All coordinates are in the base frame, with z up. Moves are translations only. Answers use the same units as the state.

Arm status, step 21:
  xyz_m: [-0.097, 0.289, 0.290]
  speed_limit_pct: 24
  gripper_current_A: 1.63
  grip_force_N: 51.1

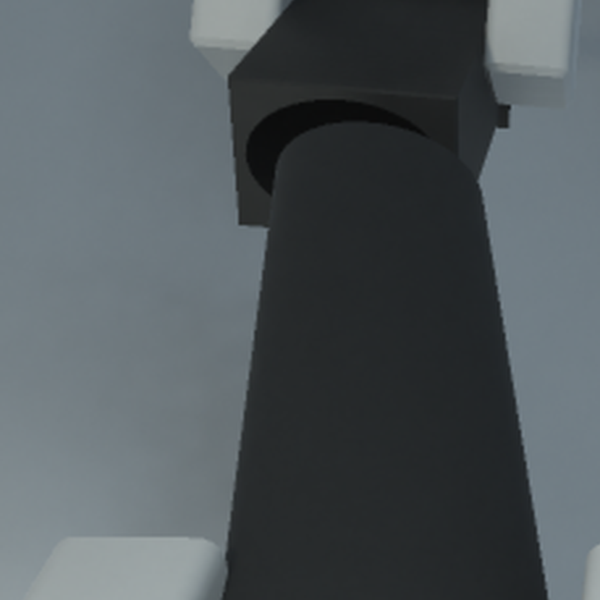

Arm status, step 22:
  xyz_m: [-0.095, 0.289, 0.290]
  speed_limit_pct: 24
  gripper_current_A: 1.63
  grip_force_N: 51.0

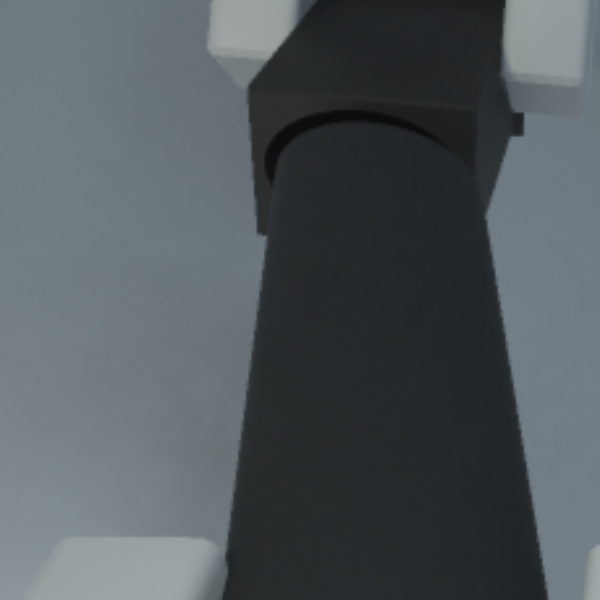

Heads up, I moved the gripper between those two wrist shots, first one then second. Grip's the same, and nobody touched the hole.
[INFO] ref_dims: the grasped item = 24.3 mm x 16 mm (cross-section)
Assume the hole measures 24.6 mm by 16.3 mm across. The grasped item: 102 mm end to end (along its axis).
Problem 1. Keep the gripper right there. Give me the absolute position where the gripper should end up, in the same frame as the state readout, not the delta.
[-0.095, 0.289, 0.290]

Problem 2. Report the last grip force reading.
51.0 N
